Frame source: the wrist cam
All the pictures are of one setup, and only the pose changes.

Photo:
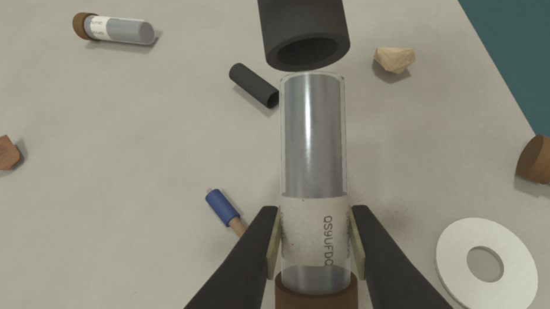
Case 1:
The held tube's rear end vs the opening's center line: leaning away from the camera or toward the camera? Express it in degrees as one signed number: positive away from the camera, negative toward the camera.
4

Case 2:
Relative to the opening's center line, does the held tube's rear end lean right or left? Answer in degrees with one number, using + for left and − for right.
8

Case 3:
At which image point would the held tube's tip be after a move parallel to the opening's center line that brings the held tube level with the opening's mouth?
(306, 47)

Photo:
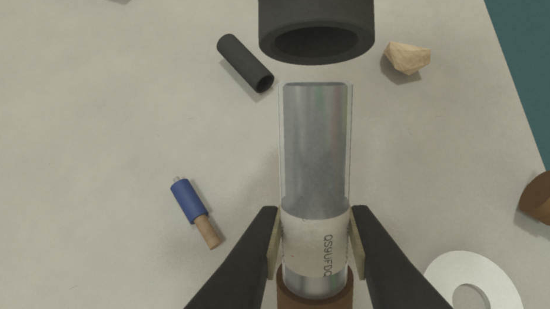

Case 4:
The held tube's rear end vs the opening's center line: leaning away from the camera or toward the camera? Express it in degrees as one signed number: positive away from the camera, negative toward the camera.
17

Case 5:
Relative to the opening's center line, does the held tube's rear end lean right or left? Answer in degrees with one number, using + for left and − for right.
1

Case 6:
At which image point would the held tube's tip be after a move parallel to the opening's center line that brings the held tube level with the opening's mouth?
(314, 54)

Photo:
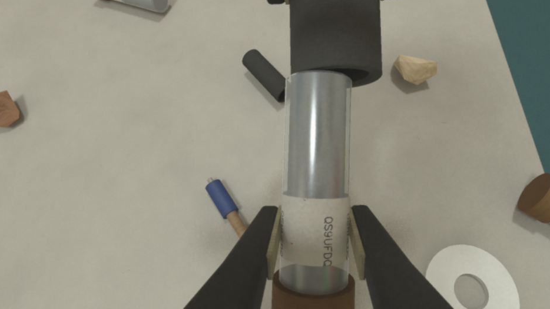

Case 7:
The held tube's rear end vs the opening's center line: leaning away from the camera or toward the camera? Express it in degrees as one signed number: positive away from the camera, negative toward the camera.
0

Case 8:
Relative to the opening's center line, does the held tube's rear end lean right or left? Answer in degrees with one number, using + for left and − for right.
3

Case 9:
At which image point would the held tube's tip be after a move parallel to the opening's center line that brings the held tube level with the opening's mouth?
(318, 77)

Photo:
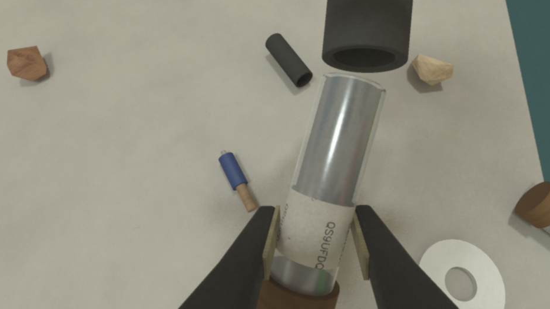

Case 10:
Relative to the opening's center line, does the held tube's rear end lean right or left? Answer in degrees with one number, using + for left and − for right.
10

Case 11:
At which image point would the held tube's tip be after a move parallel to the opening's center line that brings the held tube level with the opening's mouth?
(357, 48)

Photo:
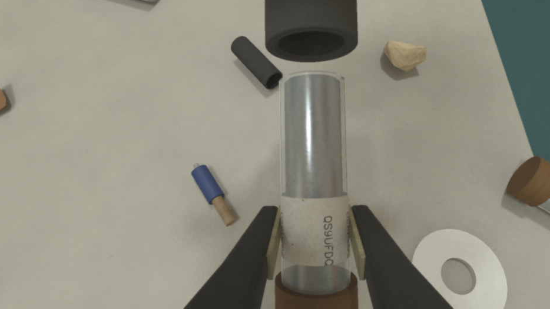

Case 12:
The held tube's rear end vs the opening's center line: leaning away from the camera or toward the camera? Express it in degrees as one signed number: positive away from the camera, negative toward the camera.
0

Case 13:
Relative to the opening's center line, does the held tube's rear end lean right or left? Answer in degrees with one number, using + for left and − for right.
0

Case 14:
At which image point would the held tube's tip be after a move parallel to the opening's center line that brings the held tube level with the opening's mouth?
(311, 47)

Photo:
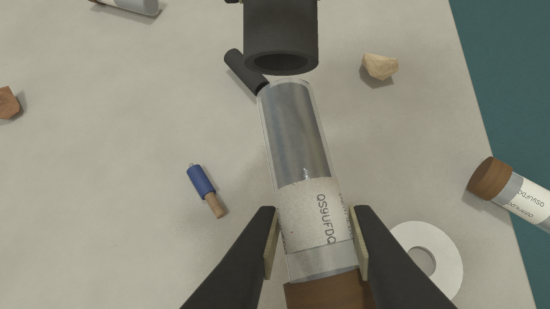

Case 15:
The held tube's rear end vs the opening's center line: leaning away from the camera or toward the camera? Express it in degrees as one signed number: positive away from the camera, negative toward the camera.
-19

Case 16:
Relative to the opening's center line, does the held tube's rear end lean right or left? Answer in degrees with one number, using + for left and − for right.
-10

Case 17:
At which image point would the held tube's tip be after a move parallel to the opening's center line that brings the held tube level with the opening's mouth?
(283, 59)

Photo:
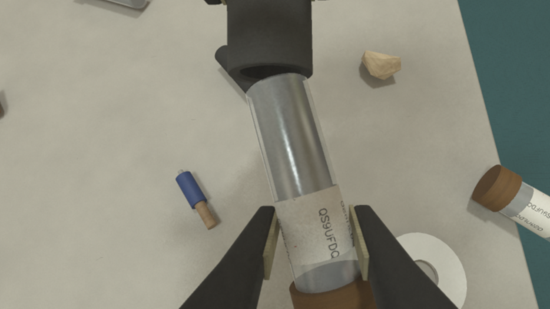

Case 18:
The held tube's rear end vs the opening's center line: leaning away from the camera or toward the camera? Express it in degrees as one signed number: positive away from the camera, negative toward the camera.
-7

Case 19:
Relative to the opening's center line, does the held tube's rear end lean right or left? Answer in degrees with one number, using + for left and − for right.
-14

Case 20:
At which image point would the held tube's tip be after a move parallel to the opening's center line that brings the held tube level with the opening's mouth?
(276, 71)
